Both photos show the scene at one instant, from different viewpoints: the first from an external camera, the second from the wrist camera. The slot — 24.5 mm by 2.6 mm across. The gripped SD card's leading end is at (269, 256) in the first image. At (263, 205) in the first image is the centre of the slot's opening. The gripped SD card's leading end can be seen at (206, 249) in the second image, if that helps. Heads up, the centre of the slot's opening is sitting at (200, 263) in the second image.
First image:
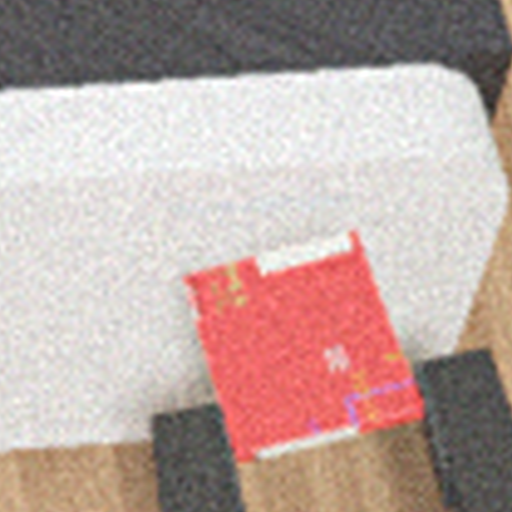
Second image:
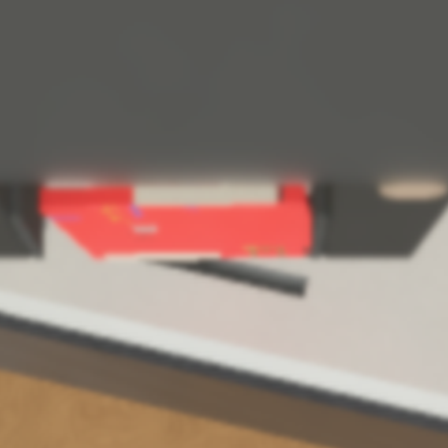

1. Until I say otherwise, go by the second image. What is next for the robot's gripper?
Swing the gripped SD card's back end 4° right and 4° up in the image, pivoting on its leading end. Twist it 13° clockwise, as seen from its back end. Move the gripped SD card 0.9 mm left. Then slide it straight in.
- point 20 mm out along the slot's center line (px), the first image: (291, 320)
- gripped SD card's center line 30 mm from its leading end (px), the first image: (326, 425)
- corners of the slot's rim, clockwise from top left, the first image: (177, 205), (353, 193), (349, 205), (174, 217)
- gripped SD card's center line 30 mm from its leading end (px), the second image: (174, 199)
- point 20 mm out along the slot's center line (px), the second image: (194, 223)
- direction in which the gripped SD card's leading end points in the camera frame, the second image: [0.06, 0.16, 0.98]
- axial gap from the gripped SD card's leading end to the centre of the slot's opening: 9.0 mm
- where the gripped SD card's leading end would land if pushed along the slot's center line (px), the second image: (208, 265)
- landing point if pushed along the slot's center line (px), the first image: (257, 205)
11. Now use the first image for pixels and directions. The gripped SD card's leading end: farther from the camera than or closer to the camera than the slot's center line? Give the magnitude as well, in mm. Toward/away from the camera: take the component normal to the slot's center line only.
closer, 0.3 mm
